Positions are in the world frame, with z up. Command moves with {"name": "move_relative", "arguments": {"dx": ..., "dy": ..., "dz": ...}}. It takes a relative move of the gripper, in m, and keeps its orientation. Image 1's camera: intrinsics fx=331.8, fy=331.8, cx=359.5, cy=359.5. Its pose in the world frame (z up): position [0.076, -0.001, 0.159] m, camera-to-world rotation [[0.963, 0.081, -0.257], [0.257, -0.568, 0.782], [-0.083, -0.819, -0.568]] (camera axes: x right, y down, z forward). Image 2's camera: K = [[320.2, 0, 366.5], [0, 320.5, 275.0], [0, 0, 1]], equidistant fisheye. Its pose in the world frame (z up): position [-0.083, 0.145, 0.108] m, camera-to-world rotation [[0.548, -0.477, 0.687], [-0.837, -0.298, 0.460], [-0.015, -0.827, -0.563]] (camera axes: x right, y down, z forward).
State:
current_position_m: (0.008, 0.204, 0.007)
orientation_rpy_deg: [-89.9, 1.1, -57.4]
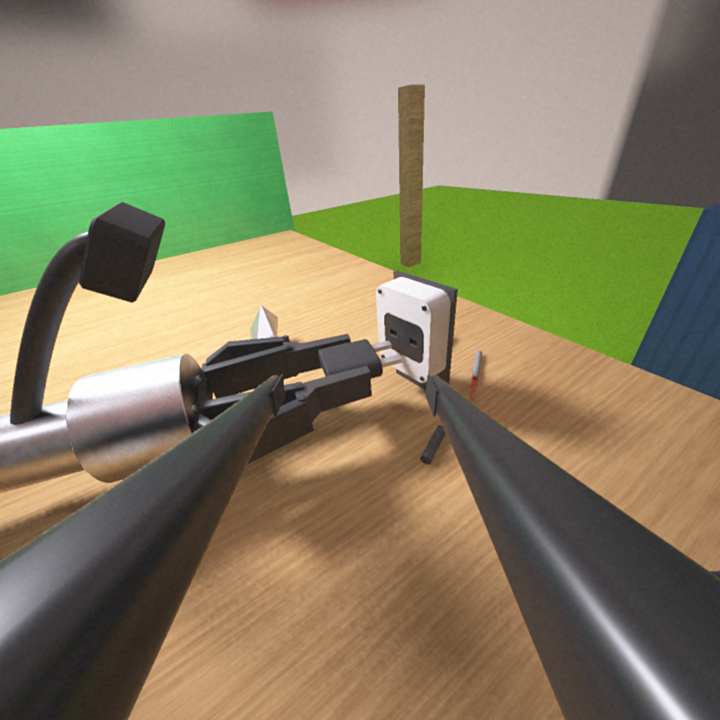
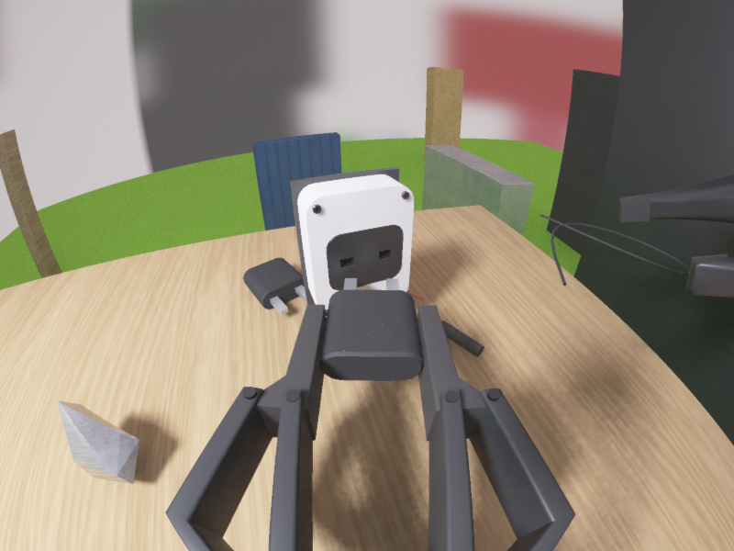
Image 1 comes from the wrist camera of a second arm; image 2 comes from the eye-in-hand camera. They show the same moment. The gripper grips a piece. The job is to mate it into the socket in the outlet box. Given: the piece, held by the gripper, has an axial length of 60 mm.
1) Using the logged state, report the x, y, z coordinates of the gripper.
(0.008, 0.204, 0.007)

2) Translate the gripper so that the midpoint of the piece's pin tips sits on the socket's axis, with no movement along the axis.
{"name": "move_relative", "arguments": {"dx": 0.001, "dy": 0.000, "dz": 0.009}}

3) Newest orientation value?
[-89.9, 1.1, -57.4]
